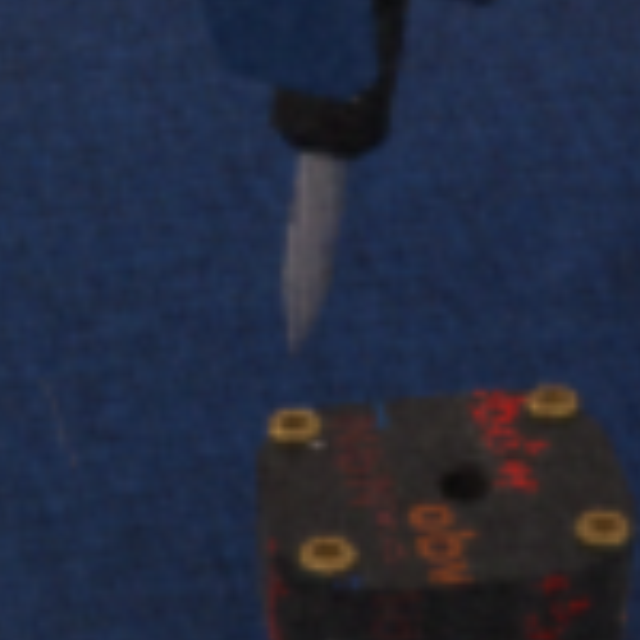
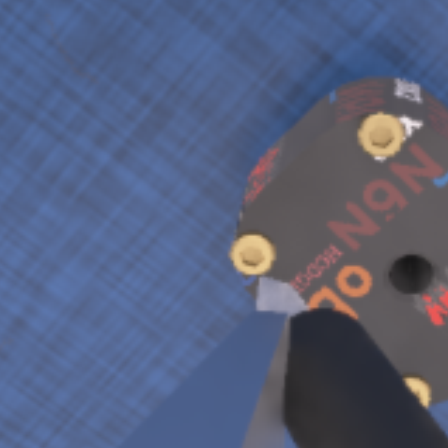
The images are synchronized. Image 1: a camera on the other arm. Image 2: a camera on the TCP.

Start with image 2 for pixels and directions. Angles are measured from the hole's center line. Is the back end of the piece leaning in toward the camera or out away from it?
toward
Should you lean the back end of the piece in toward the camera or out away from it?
away
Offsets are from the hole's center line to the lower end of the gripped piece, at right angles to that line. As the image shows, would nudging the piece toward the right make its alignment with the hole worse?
No
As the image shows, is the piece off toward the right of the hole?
No
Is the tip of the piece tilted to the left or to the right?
The tip is tilted to the left.
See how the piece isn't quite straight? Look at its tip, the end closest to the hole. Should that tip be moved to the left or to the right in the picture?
Right
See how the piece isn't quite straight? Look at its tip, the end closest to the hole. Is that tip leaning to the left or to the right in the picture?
Left
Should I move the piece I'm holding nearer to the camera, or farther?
I should move it farther.
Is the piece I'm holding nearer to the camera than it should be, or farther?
It's nearer than it should be.
